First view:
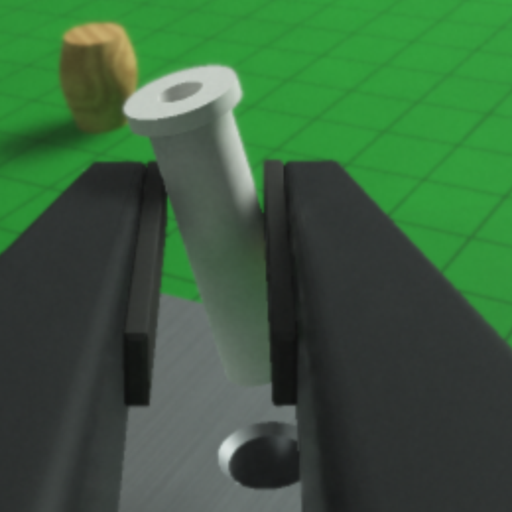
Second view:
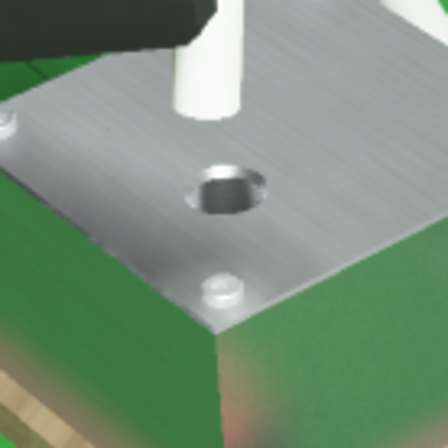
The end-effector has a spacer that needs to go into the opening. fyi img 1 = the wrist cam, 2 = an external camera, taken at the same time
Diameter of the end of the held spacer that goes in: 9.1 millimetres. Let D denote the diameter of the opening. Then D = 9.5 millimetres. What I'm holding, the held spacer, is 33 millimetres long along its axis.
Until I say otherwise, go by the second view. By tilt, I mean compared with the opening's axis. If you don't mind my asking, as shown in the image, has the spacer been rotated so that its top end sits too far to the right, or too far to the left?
Its top end sits 6° too far to the right.

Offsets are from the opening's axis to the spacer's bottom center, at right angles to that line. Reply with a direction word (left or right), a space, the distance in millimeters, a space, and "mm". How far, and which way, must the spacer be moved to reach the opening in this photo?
right 1.8 mm

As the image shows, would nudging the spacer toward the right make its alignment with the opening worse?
No

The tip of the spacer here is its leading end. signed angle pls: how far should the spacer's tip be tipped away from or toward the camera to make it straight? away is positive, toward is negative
+10°
